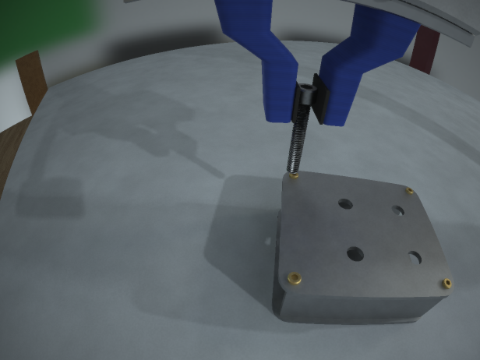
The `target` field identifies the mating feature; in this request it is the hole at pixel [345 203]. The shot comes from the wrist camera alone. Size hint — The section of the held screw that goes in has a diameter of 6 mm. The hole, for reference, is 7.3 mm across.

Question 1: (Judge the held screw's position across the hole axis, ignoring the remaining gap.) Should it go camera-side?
Yes.

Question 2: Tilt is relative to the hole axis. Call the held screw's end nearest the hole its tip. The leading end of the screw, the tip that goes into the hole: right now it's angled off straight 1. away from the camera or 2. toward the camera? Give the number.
1

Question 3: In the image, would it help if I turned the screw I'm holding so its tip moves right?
Yes

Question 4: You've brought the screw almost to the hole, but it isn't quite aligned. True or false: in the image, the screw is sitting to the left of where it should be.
True
